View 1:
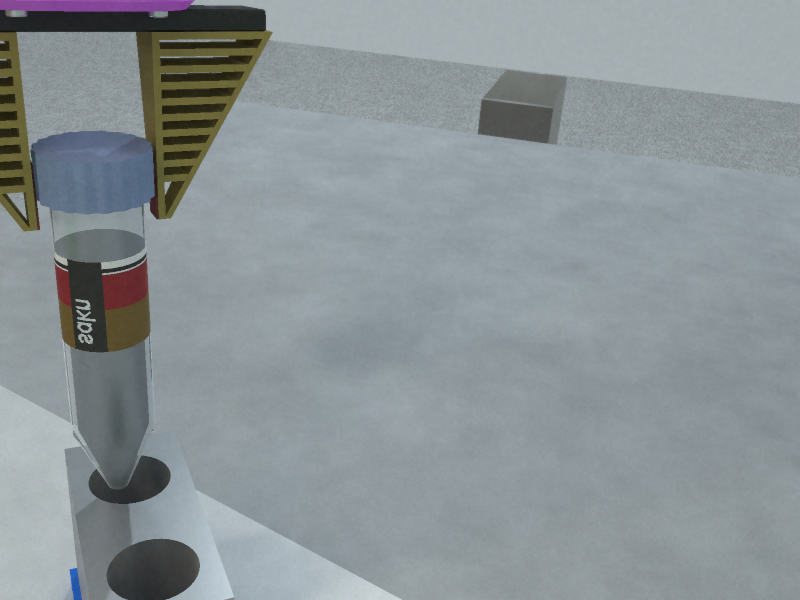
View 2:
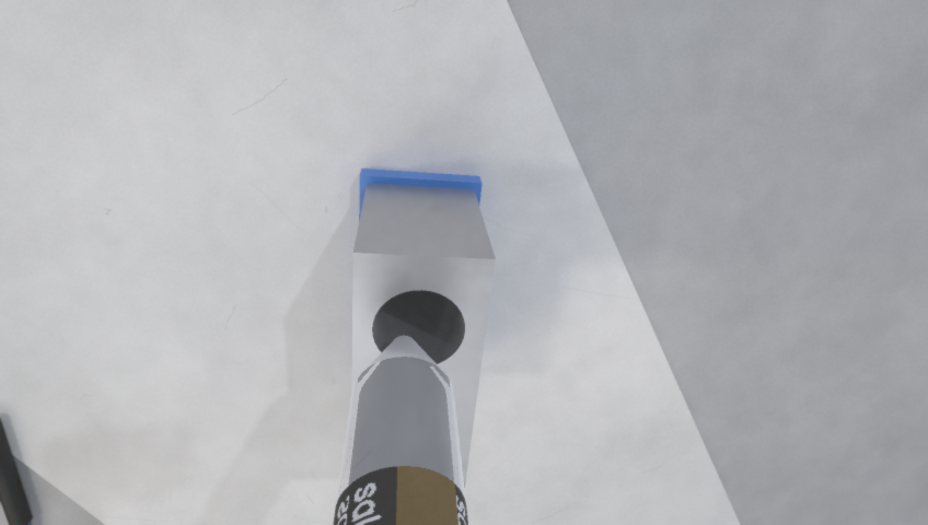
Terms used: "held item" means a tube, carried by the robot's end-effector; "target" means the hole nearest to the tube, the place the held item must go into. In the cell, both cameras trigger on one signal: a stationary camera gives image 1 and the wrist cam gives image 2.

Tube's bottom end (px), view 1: (118, 483)
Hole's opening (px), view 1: (130, 478)
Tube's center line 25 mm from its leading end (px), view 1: (113, 421)
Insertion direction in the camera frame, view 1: [-0.07, 0.90, 0.43]
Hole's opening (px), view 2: (419, 330)
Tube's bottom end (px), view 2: (403, 344)
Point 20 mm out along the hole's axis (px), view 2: (420, 373)
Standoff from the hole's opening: 2 mm
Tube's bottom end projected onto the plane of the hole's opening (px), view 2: (403, 341)
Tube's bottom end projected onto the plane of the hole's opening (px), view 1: (118, 487)
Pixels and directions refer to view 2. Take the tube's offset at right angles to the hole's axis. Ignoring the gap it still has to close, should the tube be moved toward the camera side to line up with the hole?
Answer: Yes
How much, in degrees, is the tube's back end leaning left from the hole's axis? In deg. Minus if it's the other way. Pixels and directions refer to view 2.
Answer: 0.0
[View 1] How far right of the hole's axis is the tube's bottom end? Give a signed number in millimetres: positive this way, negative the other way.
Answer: -4
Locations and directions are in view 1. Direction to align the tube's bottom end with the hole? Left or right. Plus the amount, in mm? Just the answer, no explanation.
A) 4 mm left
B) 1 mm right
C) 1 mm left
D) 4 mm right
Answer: D
